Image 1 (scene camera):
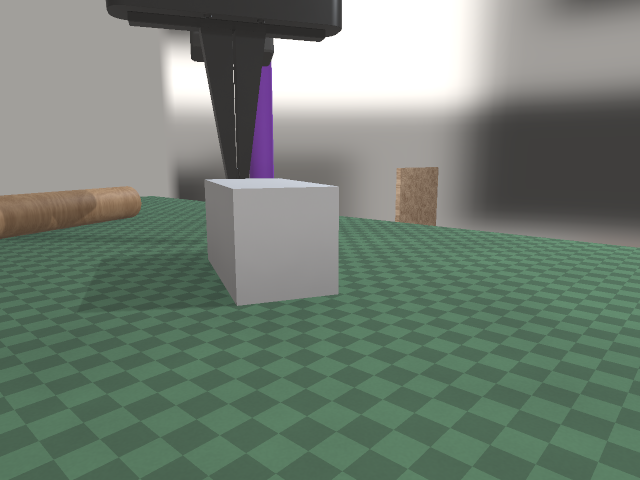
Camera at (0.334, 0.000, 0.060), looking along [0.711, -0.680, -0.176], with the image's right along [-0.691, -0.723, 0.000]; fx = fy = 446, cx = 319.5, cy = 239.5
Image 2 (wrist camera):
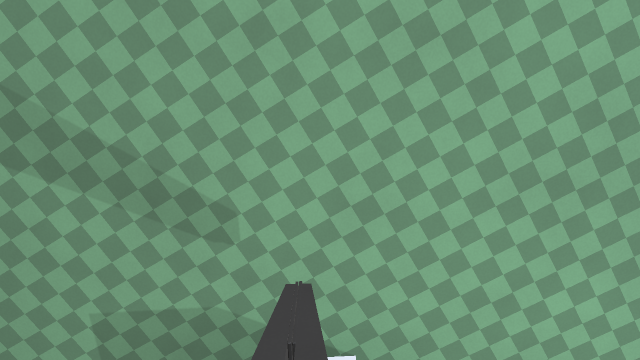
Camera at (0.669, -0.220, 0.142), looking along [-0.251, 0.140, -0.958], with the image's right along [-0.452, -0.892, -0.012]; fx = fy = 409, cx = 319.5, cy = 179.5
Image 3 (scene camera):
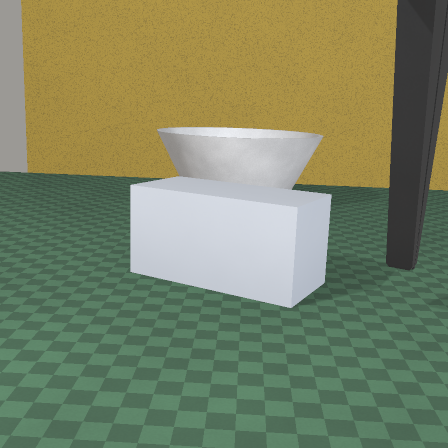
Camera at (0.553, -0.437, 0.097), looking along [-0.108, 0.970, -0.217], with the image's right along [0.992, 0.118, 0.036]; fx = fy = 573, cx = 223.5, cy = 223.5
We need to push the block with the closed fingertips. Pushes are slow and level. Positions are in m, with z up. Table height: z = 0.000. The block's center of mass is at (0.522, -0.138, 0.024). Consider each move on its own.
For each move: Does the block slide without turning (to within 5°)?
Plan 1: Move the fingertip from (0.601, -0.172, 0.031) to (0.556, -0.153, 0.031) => Yes
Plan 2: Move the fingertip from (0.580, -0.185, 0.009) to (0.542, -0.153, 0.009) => Yes
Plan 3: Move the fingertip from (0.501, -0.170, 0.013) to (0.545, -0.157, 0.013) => No
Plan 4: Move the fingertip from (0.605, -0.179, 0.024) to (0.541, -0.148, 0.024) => Yes
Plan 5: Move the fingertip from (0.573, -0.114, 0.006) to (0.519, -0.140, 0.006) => No
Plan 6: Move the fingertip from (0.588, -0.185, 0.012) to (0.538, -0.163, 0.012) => No
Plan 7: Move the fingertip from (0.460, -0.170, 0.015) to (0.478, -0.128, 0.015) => No
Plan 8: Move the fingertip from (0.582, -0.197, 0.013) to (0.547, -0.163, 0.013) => Yes
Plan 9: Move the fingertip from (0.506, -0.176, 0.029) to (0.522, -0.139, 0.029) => Yes
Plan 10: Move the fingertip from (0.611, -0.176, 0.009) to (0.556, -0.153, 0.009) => Yes
